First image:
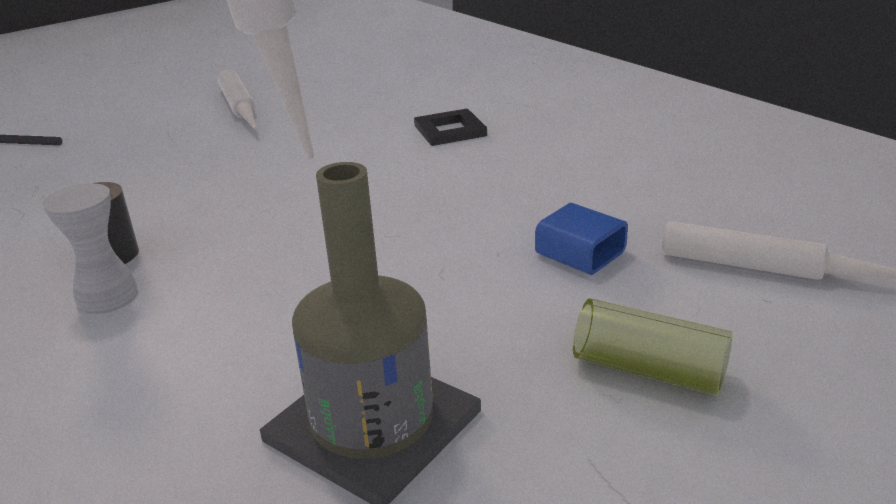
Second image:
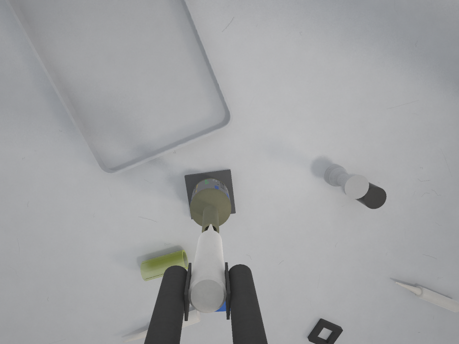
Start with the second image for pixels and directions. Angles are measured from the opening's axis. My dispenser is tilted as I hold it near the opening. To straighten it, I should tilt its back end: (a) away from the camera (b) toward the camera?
a

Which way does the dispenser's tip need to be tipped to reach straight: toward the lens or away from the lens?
Toward the lens, by 11°.

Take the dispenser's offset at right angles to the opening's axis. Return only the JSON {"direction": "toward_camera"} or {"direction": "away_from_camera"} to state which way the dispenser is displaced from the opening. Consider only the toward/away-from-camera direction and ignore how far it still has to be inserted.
{"direction": "toward_camera"}

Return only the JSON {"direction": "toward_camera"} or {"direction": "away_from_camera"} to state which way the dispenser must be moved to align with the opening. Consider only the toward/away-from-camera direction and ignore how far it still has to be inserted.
{"direction": "away_from_camera"}

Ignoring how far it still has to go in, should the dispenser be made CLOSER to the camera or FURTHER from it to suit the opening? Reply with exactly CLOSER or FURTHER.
FURTHER
